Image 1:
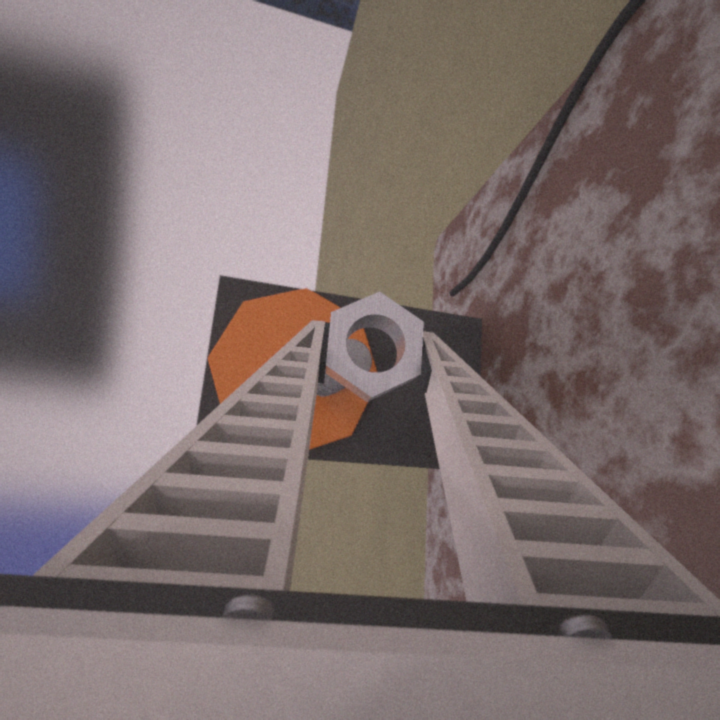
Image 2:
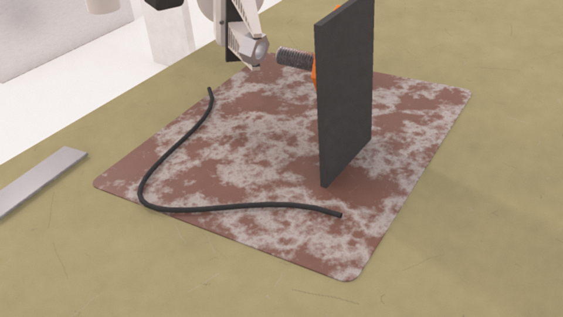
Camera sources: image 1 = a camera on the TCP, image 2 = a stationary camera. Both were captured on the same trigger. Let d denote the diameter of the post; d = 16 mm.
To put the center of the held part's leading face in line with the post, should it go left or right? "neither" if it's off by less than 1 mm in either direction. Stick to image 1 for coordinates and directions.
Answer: neither
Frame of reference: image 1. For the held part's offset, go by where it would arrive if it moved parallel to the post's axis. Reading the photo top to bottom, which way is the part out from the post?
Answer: Toward the bottom
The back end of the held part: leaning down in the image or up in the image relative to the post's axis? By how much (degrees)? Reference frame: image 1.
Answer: up, 1 degree
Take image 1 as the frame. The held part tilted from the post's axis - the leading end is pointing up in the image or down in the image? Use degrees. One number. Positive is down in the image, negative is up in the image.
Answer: 1
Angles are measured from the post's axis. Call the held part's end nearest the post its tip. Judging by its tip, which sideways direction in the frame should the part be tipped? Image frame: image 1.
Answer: Left
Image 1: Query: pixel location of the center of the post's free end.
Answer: (351, 359)
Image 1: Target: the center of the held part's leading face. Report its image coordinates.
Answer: (370, 353)
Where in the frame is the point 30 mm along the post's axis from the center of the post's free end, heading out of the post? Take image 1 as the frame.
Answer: (375, 341)
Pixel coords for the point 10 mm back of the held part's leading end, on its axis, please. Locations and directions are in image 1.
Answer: (374, 346)
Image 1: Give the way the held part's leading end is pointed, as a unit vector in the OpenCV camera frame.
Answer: [-0.08, 0.19, 0.98]
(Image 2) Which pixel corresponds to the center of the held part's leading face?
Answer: (260, 50)
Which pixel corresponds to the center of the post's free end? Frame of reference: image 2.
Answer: (280, 55)
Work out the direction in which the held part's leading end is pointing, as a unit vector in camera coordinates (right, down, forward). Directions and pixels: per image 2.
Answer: [0.83, 0.41, -0.38]
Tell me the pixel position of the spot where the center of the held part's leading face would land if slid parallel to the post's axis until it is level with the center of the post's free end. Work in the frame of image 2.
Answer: (281, 55)
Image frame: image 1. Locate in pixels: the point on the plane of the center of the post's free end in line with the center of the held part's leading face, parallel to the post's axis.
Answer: (353, 365)
